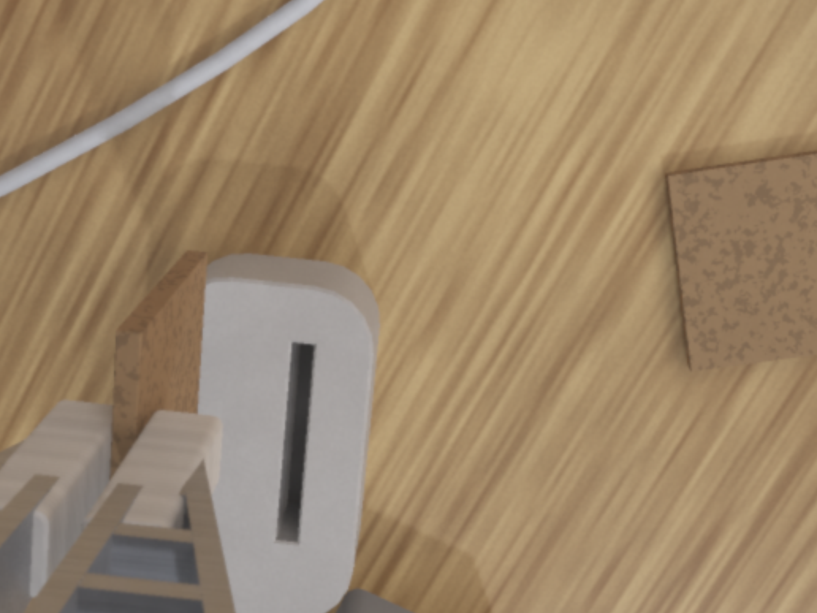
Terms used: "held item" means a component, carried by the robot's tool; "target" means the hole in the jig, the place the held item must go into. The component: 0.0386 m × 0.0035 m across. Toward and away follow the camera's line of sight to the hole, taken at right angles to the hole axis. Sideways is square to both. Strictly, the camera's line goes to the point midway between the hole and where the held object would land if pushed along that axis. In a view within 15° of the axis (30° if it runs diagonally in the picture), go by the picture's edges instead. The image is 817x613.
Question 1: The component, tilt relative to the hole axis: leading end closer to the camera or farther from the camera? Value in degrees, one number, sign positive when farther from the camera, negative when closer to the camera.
-1.4
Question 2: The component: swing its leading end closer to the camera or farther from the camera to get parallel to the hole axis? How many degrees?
1.4° farther
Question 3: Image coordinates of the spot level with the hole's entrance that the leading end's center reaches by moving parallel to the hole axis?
[208, 332]
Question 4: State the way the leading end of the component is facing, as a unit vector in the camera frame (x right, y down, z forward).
[0.08, -0.24, 0.97]
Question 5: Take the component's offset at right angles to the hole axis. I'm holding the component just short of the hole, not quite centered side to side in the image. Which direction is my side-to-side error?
Leftward.
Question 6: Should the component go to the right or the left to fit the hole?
It should go to the right.
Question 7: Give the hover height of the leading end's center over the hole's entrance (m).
0.0167
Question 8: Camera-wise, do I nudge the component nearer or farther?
farther
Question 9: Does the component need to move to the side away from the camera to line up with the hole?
Yes
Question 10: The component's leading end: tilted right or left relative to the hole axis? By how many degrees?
0.3° right
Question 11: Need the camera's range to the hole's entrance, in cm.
25.6 cm
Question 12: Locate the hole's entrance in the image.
[294, 444]
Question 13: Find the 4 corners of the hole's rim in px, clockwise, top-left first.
[291, 342], [314, 345], [297, 543], [275, 541]
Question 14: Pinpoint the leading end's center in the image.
[191, 359]
